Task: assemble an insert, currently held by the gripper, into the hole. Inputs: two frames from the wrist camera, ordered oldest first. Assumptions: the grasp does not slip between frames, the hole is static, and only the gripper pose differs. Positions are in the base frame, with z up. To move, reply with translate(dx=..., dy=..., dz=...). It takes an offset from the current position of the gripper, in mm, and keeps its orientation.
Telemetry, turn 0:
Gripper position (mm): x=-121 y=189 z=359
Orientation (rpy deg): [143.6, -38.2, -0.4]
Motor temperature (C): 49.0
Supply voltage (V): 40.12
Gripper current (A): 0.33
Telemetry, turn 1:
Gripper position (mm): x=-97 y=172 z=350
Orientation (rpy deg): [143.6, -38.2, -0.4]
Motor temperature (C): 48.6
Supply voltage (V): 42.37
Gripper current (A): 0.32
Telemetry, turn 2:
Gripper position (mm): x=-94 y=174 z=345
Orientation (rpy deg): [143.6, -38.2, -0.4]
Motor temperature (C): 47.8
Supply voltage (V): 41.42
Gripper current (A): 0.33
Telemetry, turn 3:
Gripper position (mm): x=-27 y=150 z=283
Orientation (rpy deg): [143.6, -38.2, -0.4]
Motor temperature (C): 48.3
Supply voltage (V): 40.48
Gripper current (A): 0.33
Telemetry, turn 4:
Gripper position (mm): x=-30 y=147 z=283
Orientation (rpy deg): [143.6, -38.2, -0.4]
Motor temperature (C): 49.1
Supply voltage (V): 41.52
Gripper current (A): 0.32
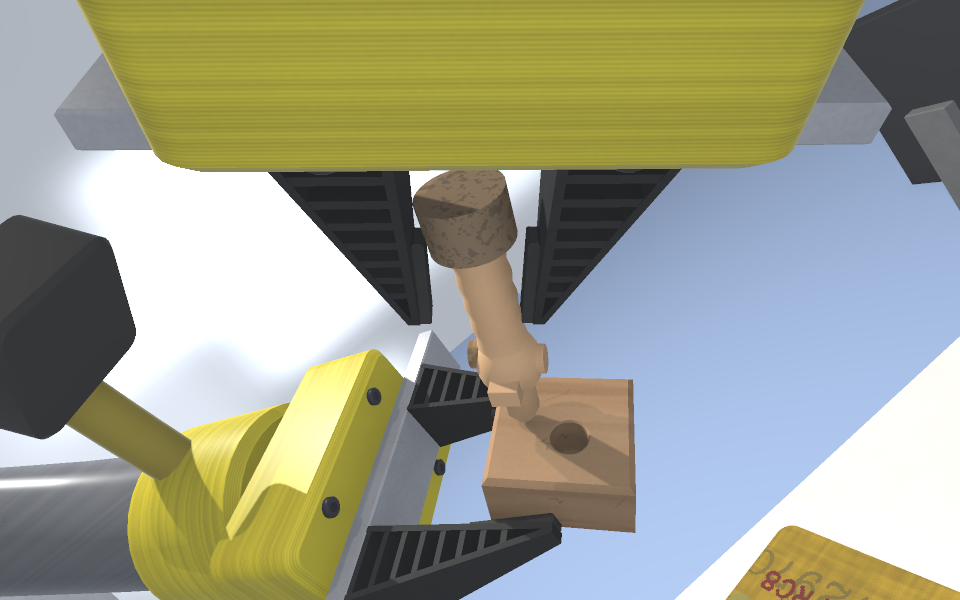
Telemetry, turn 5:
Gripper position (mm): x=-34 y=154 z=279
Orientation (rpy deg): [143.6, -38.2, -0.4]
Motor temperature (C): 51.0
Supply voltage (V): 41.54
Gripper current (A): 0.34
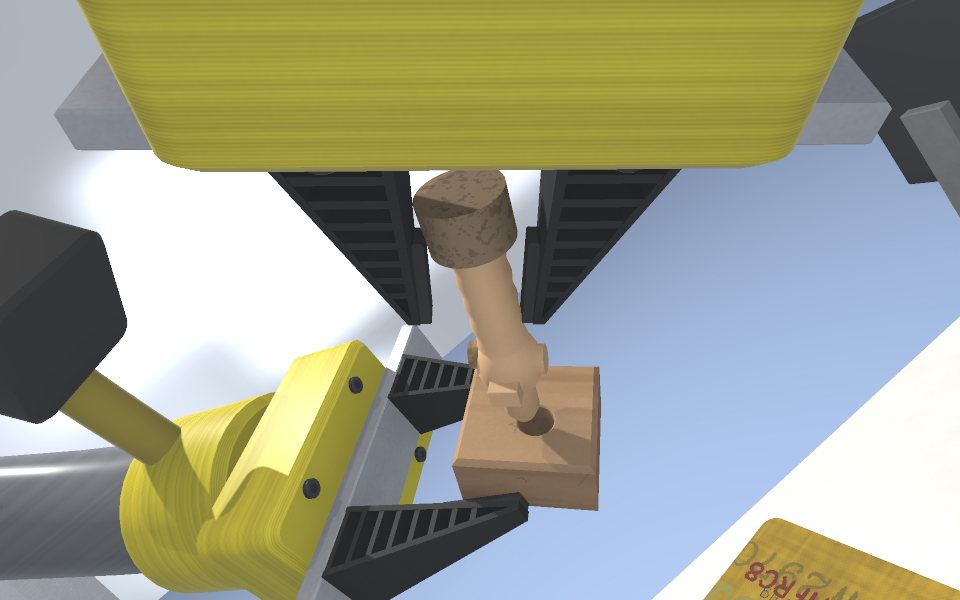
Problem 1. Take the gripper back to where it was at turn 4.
translate(dx=4, dy=-7, dz=4)
